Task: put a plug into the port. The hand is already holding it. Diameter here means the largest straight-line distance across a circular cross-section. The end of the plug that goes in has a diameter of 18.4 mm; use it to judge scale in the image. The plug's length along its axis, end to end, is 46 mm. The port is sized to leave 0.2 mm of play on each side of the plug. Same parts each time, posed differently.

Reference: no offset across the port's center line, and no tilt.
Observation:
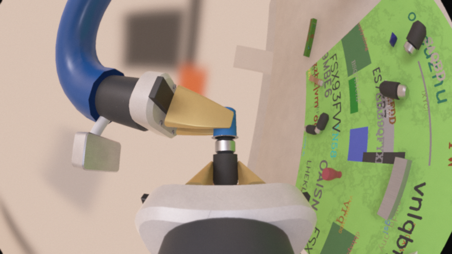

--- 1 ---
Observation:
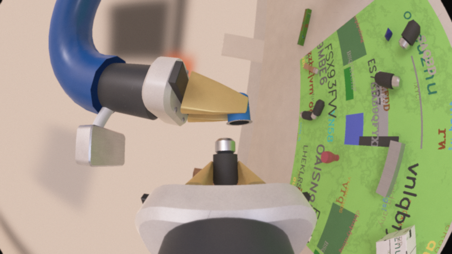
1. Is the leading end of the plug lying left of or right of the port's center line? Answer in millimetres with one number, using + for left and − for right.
14.1
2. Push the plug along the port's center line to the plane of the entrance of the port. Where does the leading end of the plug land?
[224, 123]

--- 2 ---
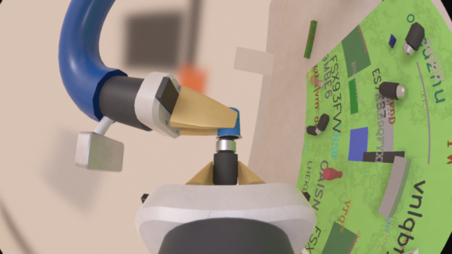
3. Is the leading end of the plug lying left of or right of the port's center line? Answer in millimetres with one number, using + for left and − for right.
2.7
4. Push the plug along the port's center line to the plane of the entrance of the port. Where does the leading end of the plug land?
[226, 137]

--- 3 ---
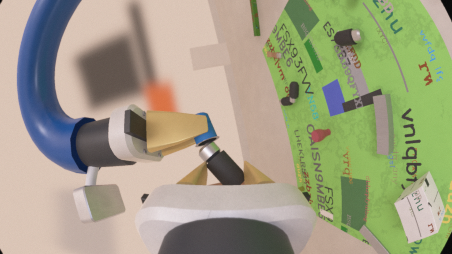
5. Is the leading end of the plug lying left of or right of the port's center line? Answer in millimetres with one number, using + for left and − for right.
4.1
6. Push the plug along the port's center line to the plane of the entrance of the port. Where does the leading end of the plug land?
[202, 142]

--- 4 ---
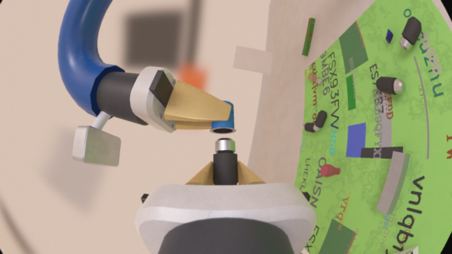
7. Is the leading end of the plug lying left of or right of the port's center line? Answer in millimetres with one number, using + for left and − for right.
-1.8
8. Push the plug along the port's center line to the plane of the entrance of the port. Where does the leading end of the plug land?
[224, 130]

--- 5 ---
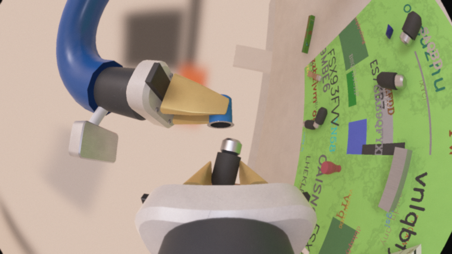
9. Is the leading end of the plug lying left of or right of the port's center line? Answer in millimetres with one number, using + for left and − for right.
-10.8
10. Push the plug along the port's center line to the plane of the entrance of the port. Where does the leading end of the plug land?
[232, 126]

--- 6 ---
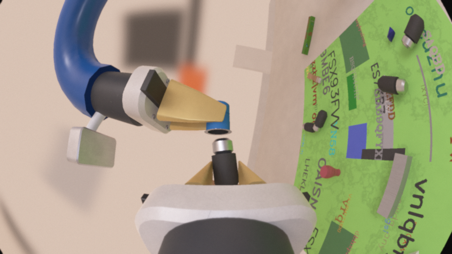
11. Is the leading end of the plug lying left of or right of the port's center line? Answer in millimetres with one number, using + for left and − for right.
-3.3
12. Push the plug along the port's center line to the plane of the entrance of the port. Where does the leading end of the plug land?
[221, 133]

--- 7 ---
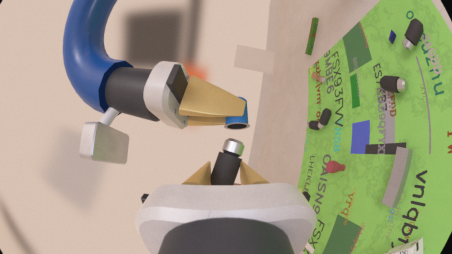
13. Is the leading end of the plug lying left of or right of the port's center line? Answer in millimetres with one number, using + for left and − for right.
1.5
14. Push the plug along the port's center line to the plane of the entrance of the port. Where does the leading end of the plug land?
[235, 125]
